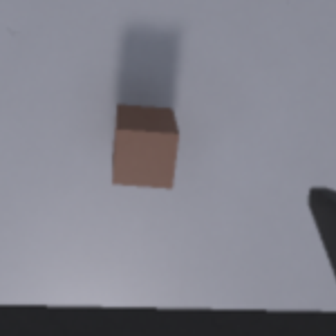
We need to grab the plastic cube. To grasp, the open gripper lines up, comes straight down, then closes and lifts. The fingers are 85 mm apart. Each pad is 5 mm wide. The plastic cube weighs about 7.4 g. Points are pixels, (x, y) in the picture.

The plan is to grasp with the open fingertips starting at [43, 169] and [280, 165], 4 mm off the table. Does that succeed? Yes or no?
Yes
